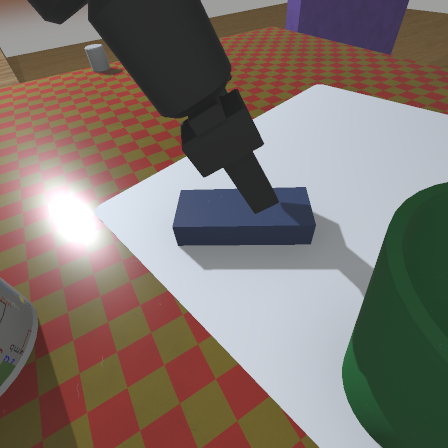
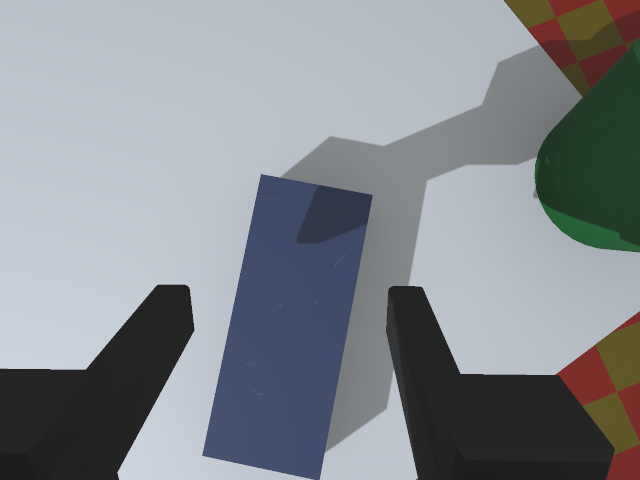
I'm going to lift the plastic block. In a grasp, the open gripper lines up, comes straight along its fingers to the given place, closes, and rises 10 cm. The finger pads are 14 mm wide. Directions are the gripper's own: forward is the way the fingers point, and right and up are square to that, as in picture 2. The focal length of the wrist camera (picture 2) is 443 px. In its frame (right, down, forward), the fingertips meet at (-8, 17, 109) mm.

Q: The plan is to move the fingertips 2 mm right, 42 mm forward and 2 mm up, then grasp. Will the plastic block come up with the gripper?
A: Yes.

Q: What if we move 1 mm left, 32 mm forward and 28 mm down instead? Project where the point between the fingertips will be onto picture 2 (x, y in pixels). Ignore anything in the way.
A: (297, 337)

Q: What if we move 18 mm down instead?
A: (291, 372)

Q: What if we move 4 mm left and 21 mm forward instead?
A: (283, 274)

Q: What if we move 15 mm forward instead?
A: (294, 283)
